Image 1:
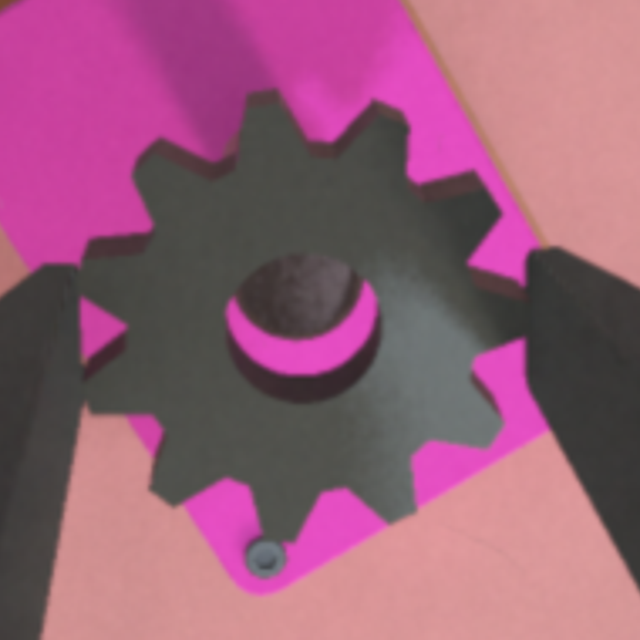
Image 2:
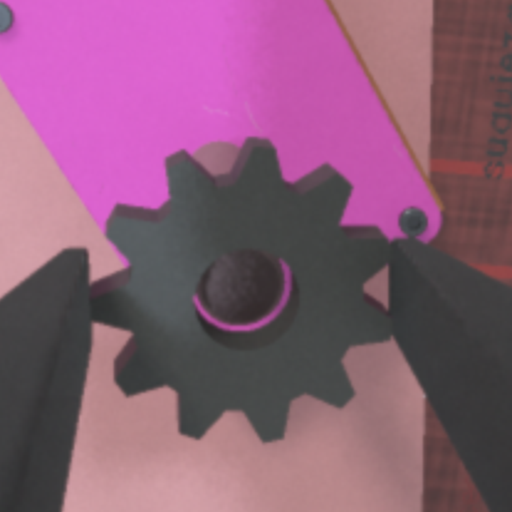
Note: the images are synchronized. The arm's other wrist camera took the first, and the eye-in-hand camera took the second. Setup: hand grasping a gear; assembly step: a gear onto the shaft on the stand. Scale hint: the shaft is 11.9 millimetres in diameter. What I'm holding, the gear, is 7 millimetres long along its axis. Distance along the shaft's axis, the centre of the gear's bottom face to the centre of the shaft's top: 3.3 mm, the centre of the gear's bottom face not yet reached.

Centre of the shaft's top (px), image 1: (298, 277)
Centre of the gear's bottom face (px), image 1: (301, 303)
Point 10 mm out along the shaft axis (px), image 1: (305, 305)
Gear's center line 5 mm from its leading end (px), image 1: (303, 320)
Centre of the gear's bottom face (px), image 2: (241, 282)
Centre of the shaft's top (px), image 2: (240, 285)
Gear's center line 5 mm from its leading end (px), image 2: (245, 294)
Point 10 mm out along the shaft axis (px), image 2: (245, 312)
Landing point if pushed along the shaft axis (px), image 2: (239, 274)
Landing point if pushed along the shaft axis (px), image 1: (299, 294)
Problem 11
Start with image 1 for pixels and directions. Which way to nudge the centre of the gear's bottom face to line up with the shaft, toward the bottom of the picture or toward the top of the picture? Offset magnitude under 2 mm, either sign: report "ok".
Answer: ok
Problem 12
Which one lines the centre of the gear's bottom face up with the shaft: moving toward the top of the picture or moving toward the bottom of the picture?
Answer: Up
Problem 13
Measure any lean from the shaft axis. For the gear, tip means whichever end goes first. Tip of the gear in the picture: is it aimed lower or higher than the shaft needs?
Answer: higher
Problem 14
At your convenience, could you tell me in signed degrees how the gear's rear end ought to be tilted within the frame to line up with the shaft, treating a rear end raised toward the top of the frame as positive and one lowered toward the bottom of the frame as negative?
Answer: +3°
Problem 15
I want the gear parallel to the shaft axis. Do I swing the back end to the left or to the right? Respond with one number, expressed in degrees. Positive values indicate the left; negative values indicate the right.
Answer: -2
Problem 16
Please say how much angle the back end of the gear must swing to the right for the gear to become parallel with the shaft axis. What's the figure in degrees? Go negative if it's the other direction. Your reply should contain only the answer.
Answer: 2
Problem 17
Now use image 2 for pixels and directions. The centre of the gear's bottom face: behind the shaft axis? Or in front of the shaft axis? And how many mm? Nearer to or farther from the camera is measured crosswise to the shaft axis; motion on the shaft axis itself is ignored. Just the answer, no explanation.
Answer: In front, 1.5 mm
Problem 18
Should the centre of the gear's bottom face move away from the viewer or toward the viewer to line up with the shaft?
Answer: Away
